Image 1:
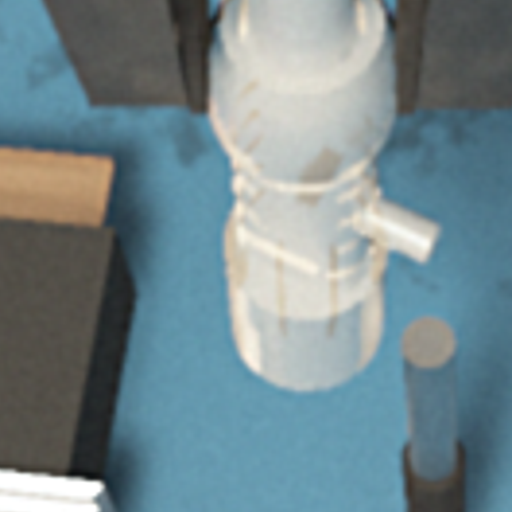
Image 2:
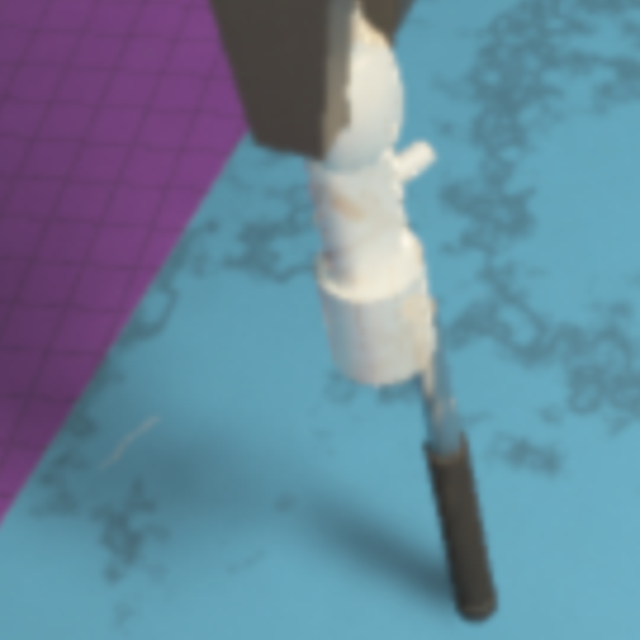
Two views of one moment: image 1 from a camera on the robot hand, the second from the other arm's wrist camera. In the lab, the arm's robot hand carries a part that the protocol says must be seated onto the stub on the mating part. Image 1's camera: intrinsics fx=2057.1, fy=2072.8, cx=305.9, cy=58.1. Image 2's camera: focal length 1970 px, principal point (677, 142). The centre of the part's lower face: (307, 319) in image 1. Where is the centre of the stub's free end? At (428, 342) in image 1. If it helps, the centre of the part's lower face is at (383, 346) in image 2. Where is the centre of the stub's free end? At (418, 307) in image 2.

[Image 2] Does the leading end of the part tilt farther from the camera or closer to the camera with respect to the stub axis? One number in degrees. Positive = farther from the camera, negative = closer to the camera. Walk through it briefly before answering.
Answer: Leading end at (383, 346)
30 mm back along its center line: (357, 198)
If it were straight, that would be at (352, 208)
The difference has a component of 9.0 px farther from the camera
At about 5.7 px/mm, that's 9.0 / 5.7 = 1.6 mm
Its top leans asin(1.6 / 30) = 3° that way, so its leading end points closer to the camera
Answer: -3
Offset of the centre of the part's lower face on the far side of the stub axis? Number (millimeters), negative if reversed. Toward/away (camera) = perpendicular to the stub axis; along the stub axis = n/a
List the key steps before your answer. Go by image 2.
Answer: Image 2: leading end at (383, 346), stub at (418, 307)
Image 1: leading end at (307, 319), stub at (428, 342)
Let g be the gap along the axis, d the offset away from image 2's camera, and s the offset to the right in image 2
s ≈ -6.1 mm
In image 2 it looks -4.3 mm out along the axis: 0.63 g + 0.78 d + 0.01 s = -4.3
In image 1 it looks -11.4 mm across the axis (right is positive): 0.88 d + 0.48 s = -11.4
Solving: g = 5.2 mm, d = -9.6 mm
Answer: -9.6
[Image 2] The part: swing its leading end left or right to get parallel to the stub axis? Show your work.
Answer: Leading end at (383, 346)
30 mm back along its center line: (357, 198)
If it were straight, that would be at (352, 208)
The difference has a component of 6.9 px right
At about 7.78 px/mm, that's 6.9 / 7.78 = 0.9 mm
Its top leans asin(0.9 / 30) = 2° that way, so its leading end points left
Answer: Right
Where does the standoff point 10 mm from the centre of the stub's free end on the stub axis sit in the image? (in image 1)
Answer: (426, 302)
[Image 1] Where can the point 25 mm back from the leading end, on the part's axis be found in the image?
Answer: (305, 208)
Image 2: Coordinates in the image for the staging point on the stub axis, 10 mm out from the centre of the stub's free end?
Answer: (410, 264)
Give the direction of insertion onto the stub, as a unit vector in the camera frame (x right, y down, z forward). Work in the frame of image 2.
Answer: [0.02, 0.68, 0.74]
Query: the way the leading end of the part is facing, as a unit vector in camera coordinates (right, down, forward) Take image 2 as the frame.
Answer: [0.01, 0.72, 0.70]
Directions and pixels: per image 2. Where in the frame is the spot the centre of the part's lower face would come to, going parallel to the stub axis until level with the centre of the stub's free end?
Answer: (388, 368)
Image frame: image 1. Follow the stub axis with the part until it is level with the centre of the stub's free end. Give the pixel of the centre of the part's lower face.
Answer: (311, 340)
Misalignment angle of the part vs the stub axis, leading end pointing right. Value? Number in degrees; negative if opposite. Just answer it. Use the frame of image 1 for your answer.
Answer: -3
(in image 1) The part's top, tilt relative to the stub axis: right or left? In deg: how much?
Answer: 3 degrees right
